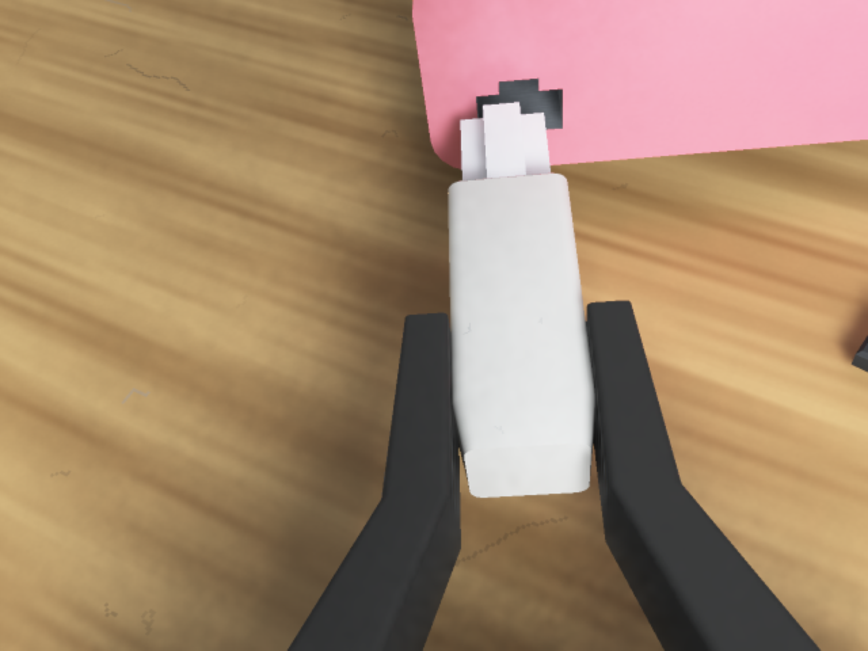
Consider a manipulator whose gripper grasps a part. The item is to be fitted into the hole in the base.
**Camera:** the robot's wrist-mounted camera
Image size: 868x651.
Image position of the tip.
(503, 133)
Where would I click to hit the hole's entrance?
(520, 112)
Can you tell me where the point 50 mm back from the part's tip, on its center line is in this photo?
(525, 436)
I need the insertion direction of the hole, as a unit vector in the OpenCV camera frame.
[0.00, -0.79, 0.61]
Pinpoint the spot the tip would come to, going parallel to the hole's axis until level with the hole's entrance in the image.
(501, 112)
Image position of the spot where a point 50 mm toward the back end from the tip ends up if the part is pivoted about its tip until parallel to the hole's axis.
(524, 437)
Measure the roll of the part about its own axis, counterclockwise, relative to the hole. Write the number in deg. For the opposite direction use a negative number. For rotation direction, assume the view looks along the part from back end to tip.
0
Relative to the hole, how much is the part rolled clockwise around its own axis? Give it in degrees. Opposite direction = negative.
0
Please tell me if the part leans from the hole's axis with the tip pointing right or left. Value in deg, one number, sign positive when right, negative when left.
0
